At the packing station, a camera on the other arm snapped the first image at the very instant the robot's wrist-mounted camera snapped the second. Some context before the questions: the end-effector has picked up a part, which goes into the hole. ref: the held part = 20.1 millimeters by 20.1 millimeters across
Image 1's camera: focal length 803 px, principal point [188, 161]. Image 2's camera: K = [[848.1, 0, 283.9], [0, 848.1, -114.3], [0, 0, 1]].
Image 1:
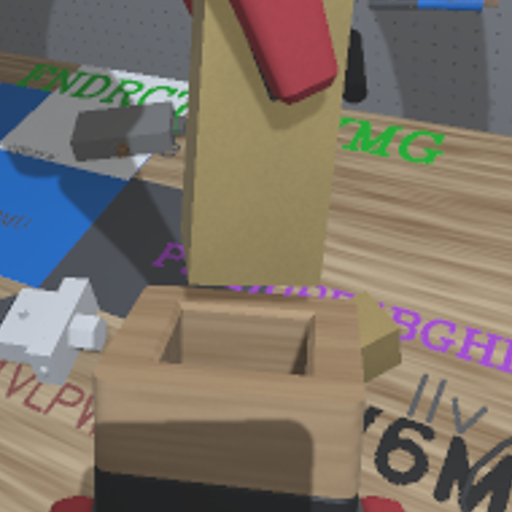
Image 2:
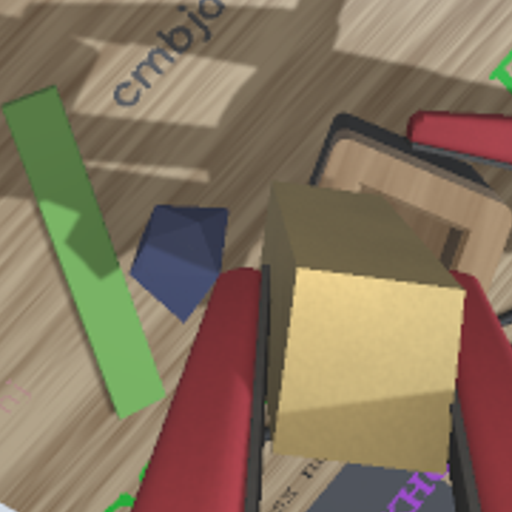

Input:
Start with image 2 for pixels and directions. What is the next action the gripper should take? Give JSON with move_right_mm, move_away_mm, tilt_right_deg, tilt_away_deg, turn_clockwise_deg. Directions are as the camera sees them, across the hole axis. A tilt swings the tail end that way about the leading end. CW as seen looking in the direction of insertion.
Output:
{"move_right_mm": 12.9, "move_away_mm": 6.0, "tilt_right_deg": -7, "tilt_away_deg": 0, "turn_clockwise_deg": 14}
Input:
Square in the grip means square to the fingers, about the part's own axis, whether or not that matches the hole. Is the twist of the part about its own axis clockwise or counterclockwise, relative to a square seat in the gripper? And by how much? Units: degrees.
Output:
8° clockwise
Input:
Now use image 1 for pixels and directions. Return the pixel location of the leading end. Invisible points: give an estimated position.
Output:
[245, 256]
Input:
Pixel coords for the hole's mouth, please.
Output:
[238, 334]
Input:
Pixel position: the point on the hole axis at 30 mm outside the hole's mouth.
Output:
[245, 135]
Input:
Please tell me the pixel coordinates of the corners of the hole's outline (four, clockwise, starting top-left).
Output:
[182, 303], [309, 313], [306, 372], [157, 358]
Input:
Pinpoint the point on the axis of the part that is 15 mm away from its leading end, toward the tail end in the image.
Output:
[252, 170]
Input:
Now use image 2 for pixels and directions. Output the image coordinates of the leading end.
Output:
[319, 246]
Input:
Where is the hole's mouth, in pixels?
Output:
[392, 263]
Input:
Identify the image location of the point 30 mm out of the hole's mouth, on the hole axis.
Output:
[407, 323]
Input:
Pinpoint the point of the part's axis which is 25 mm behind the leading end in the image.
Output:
[338, 291]
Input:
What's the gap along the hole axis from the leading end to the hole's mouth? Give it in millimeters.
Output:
7.4 mm
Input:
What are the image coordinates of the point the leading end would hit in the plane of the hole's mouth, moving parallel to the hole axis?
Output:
[319, 235]
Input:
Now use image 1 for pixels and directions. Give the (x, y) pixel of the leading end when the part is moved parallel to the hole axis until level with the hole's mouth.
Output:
[244, 299]
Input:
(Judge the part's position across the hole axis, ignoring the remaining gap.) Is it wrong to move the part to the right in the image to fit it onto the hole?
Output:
Yes
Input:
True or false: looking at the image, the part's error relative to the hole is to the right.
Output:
True
